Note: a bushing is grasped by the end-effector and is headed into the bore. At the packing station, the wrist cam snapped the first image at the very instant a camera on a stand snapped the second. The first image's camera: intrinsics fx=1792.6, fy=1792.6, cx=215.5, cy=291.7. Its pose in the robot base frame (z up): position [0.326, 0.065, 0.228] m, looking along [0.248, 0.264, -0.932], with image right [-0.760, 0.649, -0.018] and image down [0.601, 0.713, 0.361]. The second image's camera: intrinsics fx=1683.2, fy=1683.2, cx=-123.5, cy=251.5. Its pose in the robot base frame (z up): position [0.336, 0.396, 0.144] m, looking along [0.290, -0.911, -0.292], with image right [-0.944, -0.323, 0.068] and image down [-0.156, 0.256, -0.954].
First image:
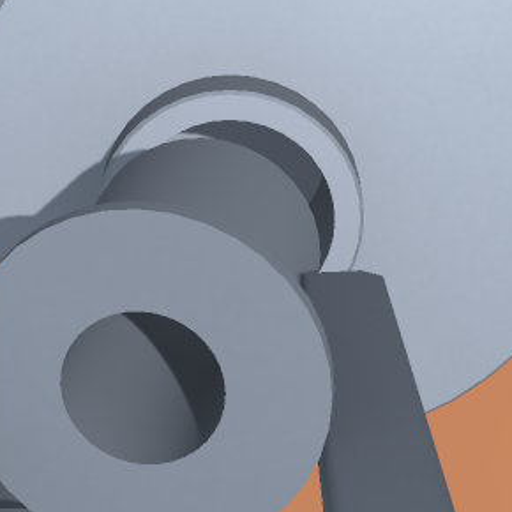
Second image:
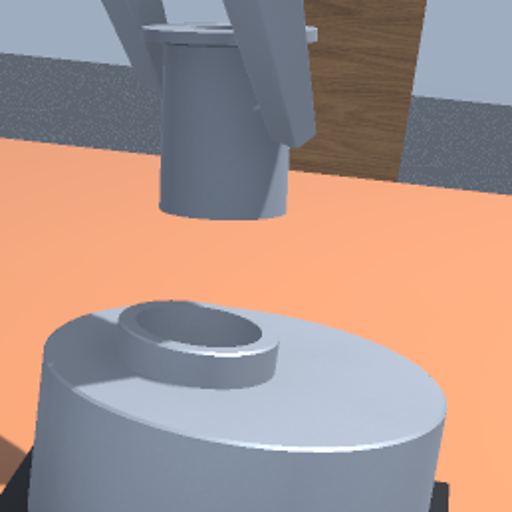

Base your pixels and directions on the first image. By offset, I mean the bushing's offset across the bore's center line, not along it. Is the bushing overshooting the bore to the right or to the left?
left
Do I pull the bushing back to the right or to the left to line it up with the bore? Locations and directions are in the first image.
right
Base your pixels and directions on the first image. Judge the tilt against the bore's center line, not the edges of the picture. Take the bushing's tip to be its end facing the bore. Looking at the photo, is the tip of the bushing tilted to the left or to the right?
To the right.
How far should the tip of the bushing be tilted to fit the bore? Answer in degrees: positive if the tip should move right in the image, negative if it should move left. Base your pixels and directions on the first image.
-7.3°
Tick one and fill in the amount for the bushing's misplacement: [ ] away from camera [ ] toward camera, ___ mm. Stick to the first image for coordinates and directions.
Toward camera, 4.0 mm
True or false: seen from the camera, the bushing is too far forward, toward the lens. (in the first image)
True
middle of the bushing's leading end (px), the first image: (204, 249)
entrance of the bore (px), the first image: (230, 221)
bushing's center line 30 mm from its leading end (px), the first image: (146, 380)
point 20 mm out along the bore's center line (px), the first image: (227, 289)
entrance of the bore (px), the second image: (198, 325)
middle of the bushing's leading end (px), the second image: (222, 209)
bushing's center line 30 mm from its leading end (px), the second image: (228, 37)
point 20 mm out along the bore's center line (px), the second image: (213, 216)
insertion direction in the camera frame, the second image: [-0.07, 0.95, 0.29]
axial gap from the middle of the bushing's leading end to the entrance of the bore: 20.3 mm
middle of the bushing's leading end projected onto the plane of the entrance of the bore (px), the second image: (207, 318)
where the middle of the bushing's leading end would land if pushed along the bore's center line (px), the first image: (208, 184)
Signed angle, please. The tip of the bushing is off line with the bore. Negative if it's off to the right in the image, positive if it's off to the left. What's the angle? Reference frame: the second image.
-5.3°
